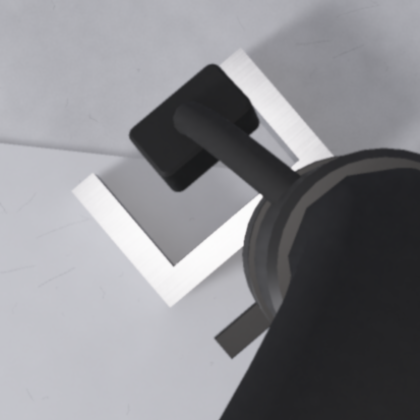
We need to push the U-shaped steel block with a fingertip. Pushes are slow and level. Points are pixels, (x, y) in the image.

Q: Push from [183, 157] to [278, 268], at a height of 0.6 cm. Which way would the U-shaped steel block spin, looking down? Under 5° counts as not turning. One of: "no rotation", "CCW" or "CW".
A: no rotation
